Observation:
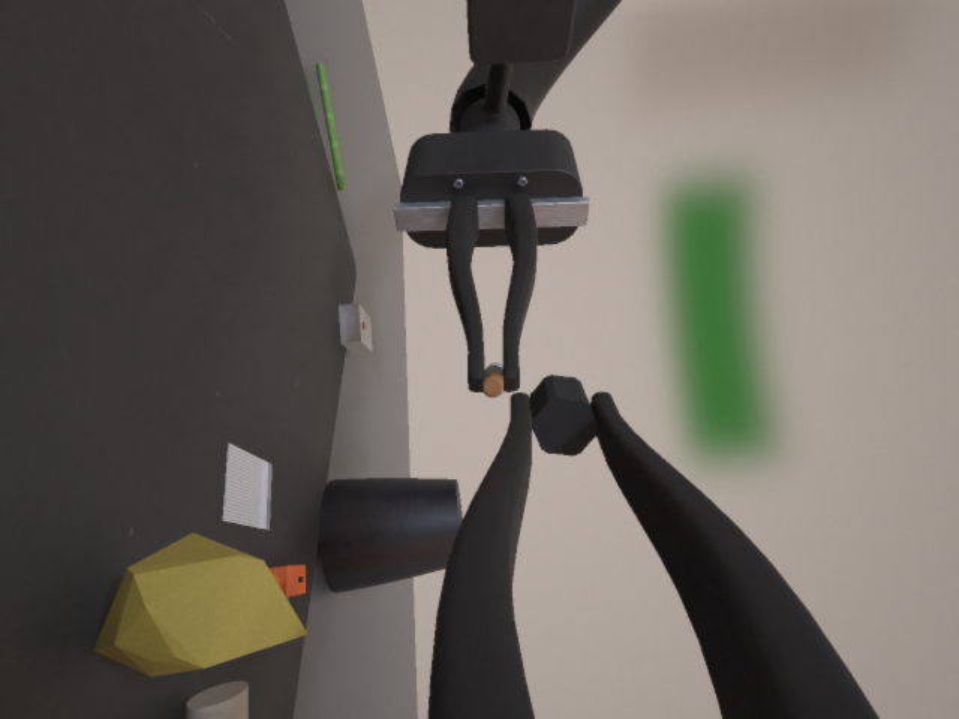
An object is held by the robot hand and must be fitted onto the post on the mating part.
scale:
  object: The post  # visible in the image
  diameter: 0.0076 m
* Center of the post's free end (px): (492, 387)
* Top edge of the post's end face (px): (492, 378)
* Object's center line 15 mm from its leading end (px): (563, 420)
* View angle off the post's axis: 4 deg
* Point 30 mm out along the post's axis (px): (490, 393)
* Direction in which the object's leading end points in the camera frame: [0.04, -0.33, 0.94]
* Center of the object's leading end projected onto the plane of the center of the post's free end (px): (557, 400)
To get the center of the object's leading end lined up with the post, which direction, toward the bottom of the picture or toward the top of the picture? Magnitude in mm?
5 mm up
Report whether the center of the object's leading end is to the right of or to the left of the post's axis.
Right
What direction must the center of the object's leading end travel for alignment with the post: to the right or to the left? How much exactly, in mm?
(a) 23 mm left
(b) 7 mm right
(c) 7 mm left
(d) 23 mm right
a
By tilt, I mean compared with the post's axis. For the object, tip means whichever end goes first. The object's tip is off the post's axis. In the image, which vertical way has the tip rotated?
Up
